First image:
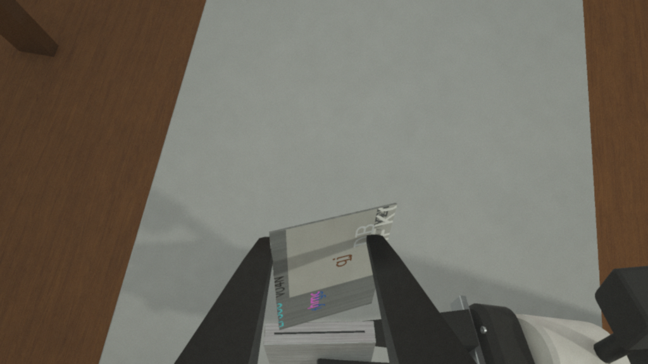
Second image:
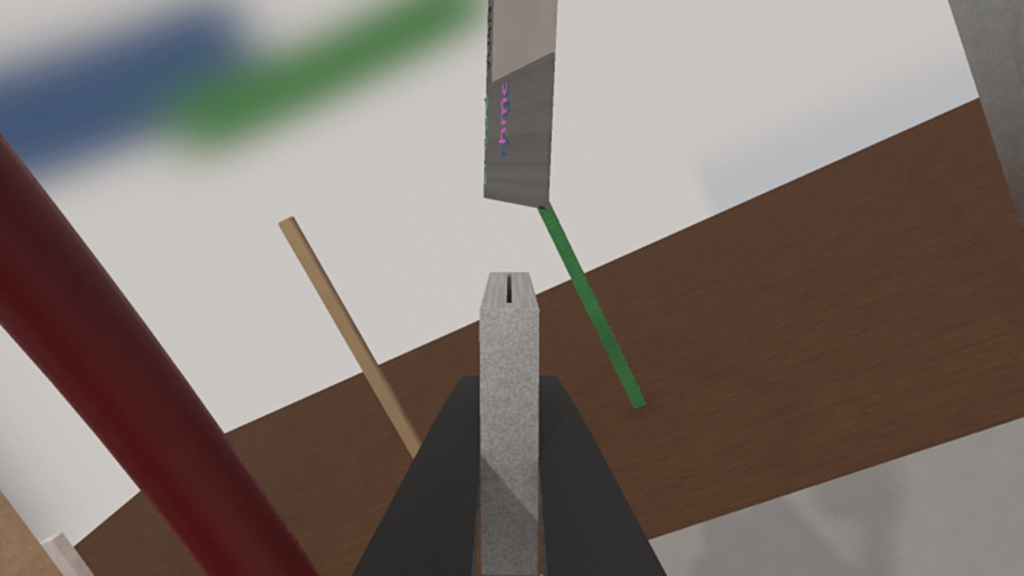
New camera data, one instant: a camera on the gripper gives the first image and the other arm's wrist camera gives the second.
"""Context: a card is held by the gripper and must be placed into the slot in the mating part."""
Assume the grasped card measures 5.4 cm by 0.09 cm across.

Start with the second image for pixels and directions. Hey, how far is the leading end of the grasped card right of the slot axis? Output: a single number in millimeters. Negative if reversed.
0
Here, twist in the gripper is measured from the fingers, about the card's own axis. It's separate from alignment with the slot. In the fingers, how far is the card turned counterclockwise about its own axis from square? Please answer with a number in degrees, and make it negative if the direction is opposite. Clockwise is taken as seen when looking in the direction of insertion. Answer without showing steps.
17
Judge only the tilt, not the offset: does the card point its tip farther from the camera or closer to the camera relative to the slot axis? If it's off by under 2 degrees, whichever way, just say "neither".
farther
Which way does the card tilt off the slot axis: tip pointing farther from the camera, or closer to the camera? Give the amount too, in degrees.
farther, 2 degrees
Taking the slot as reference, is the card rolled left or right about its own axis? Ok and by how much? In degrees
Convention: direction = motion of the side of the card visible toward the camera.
right, 17 degrees
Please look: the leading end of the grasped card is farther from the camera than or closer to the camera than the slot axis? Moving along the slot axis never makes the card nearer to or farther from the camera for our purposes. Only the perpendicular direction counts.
closer
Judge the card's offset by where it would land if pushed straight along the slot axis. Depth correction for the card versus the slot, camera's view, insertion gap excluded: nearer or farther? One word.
farther
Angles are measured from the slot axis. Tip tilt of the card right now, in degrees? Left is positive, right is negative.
+2°
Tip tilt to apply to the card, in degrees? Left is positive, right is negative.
-2°
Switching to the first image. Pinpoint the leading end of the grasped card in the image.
(326, 315)
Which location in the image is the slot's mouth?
(319, 332)
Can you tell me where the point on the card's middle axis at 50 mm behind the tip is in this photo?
(331, 266)
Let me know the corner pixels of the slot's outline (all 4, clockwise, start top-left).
(275, 332), (363, 330), (363, 332), (275, 334)
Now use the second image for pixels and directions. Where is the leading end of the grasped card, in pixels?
(510, 203)
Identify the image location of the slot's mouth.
(509, 286)
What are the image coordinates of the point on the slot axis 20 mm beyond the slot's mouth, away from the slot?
(509, 211)
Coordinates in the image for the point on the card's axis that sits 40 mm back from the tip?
(516, 40)
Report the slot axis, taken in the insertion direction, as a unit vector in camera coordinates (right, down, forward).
[0.00, 0.99, 0.14]
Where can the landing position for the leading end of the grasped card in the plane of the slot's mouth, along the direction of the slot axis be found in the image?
(510, 288)
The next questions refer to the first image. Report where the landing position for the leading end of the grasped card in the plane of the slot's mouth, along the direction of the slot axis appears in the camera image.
(326, 331)
